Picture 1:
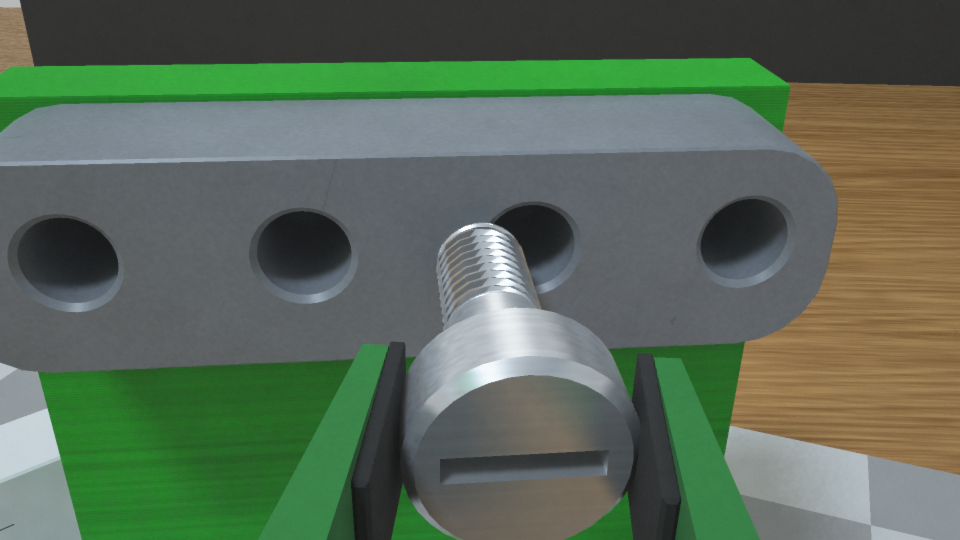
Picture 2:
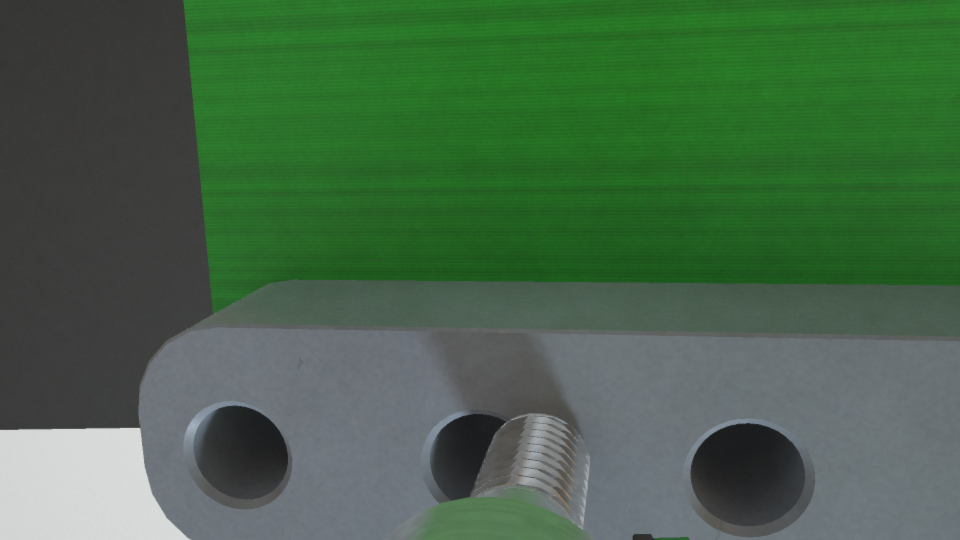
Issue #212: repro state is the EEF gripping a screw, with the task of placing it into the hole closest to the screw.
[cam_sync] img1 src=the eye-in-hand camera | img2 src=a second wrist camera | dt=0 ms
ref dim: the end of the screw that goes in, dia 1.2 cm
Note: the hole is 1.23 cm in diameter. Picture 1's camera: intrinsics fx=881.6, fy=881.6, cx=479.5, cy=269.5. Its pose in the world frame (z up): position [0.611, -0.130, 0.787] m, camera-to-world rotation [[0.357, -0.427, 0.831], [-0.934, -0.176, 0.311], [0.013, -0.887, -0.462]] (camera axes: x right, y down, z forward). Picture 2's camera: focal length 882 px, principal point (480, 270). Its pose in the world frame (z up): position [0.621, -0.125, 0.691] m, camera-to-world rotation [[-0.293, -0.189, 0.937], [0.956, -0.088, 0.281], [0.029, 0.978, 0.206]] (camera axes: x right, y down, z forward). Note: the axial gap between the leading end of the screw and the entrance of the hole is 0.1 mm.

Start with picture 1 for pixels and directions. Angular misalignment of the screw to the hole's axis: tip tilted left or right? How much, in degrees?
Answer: 0.0°
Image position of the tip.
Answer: (479, 260)
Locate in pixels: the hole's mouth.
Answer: (530, 249)
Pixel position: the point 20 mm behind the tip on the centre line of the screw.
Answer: (496, 339)
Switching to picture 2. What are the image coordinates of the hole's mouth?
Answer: (480, 466)
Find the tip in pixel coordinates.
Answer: (538, 459)
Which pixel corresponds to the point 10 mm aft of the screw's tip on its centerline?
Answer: (528, 499)
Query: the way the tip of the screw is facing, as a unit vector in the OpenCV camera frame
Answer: [0.17, -0.21, 0.96]
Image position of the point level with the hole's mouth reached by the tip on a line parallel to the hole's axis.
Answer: (538, 458)
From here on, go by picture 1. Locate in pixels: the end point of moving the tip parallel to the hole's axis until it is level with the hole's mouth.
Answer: (479, 260)
